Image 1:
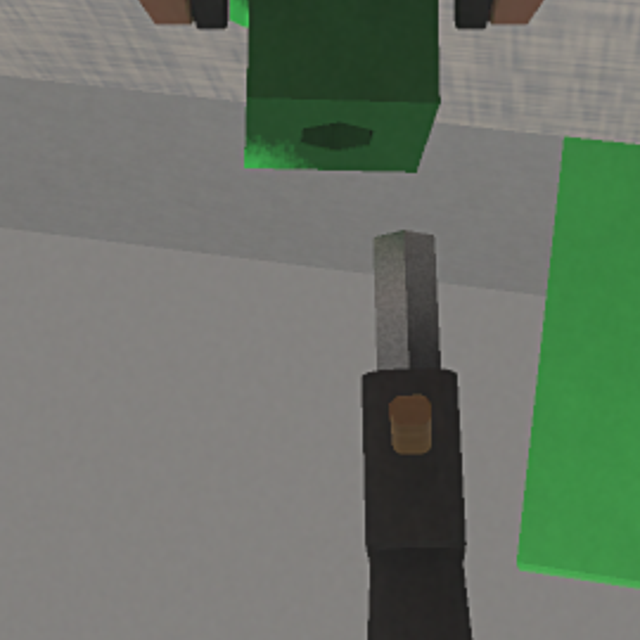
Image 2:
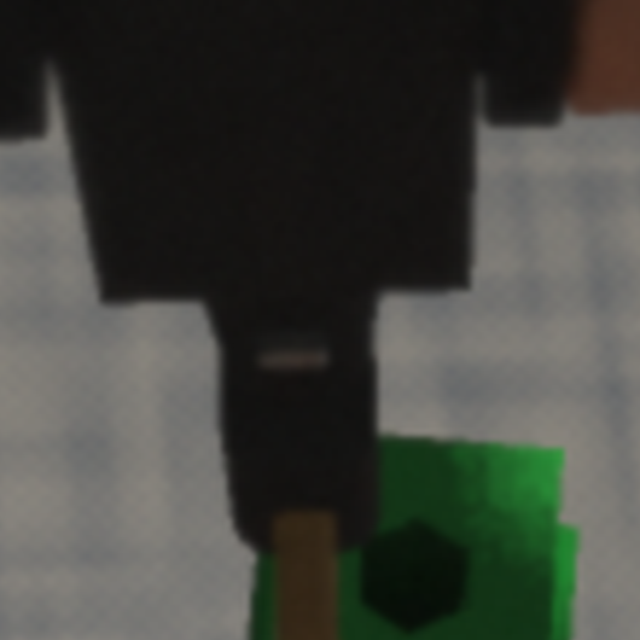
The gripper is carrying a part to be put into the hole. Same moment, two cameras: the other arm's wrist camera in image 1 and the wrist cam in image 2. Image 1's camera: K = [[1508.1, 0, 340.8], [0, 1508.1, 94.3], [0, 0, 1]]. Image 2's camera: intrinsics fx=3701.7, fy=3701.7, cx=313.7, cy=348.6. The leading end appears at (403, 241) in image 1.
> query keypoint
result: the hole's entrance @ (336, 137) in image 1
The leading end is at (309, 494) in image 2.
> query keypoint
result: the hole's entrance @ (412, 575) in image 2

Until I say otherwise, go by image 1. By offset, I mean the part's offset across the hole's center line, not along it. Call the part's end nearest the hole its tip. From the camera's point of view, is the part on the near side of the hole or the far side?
The far side.
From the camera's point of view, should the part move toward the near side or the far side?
Toward the near side.
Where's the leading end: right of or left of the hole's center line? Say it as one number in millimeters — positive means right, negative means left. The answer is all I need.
5
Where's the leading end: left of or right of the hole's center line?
Right
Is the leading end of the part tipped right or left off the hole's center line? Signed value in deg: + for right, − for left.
-1
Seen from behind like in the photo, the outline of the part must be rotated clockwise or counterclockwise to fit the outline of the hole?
clockwise
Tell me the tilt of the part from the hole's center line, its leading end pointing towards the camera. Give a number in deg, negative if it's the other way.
-3
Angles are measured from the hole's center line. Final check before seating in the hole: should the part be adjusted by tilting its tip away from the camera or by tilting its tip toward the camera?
It should be adjusted by tilting its tip 3° toward the camera.
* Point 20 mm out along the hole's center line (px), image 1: (335, 408)
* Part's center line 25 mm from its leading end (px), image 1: (418, 602)
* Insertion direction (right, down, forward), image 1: [0.00, -0.92, 0.39]
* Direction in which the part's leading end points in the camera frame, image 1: [-0.02, -0.90, 0.43]
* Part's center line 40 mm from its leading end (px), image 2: (280, 119)
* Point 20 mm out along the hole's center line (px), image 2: (423, 407)
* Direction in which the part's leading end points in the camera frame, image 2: [0.02, 0.37, 0.93]
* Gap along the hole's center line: 8 mm
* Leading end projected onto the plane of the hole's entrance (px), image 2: (310, 555)
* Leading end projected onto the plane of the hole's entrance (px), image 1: (402, 142)
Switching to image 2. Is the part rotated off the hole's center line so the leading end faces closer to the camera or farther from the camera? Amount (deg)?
Farther, 3°
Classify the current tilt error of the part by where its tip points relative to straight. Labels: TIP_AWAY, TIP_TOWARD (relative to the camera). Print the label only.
TIP_AWAY
